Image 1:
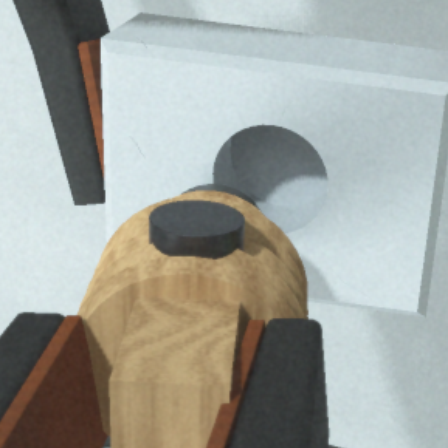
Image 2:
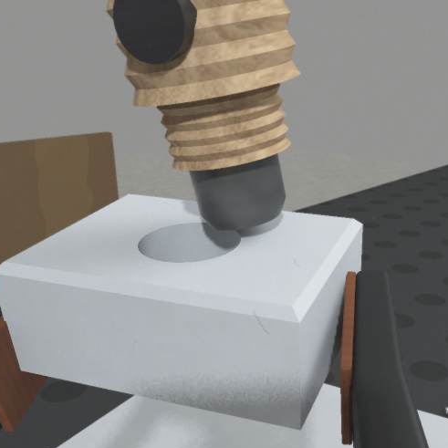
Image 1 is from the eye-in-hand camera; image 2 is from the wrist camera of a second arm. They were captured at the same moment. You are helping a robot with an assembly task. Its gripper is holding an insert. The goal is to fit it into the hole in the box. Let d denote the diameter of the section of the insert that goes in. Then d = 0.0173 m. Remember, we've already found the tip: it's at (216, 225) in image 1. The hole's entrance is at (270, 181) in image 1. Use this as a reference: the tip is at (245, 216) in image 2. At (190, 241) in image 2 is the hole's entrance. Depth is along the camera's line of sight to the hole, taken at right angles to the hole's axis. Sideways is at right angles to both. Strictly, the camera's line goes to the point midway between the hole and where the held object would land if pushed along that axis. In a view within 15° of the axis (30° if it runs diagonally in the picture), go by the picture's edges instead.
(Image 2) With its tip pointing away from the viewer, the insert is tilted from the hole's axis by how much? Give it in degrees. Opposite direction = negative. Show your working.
If it were straight, the insert would be seen about 69° from end-on
It's seen about 73° from end-on
Its rear end leans 73 - 69 = 4° away from the viewer, so its tip points toward the viewer
Answer: -4
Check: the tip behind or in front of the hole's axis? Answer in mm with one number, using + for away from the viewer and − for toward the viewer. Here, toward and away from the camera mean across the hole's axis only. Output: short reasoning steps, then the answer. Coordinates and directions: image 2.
Image 2: tip at (245, 216), hole at (190, 241)
Image 1: tip at (216, 225), hole at (270, 181)
Let g be the gap along the axis, d the offset away from image 2's camera, and s the offset to the right in image 2
s ≈ 11.2 mm
In image 2 it looks 3.9 mm out along the axis: 0.92 g + 0.38 d - 0.02 s = 3.9
In image 1 it looks -4.3 mm across the axis (right is positive): 0.78 d - 0.63 s = -4.3
Solving: g = 3.0 mm, d = 3.5 mm
Answer: 3.5
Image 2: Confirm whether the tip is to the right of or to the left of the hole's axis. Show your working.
Tip at (245, 216), hole at (190, 241)
Gap along the axis ≈ 3.0 mm
Pushed straight in, it lands at (246, 230)
Its miss has a component of 57.1 px to the right
Scale that way ≈ 5.1 px/mm
Offset = 57.1 / 5.1 = 11.2 mm
Answer: Right
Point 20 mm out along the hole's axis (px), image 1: (244, 227)
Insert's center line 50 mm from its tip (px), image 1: (186, 382)
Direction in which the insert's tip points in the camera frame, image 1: [-0.08, -0.46, 0.89]
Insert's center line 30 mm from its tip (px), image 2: (211, 59)
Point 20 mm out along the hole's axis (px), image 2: (179, 138)
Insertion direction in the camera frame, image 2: [0.00, 0.90, 0.44]
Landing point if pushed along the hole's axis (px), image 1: (220, 219)
